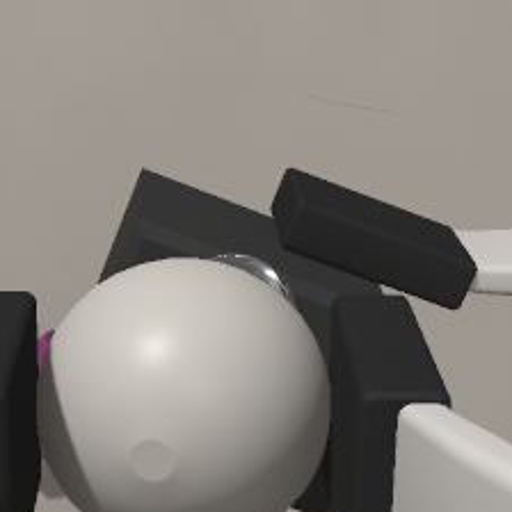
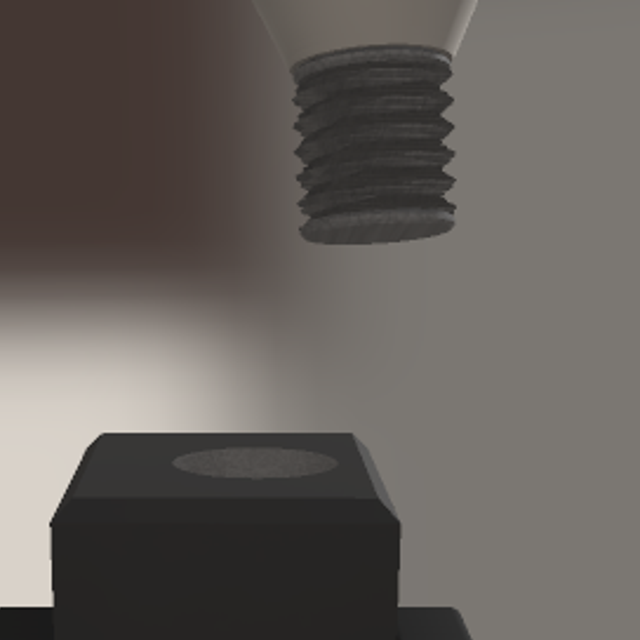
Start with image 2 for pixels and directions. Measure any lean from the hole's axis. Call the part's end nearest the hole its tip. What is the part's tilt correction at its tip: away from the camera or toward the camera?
The tip needs 10° away from the camera.

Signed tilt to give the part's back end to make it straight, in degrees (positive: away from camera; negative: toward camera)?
-10°

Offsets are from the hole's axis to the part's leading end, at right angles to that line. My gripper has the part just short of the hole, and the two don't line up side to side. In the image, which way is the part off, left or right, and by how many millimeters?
Right, 10.3 mm

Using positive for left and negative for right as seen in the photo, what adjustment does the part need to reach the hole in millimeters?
+10.3 mm

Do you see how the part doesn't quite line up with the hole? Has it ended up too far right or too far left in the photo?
It's ended up too far right.

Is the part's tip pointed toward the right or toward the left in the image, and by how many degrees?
Toward the right, 4°

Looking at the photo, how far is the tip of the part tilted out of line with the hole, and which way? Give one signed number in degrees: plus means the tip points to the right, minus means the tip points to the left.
4°

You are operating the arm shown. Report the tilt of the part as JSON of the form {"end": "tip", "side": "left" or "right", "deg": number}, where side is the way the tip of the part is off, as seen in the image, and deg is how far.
{"end": "tip", "side": "right", "deg": 4}

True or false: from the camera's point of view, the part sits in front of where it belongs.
False
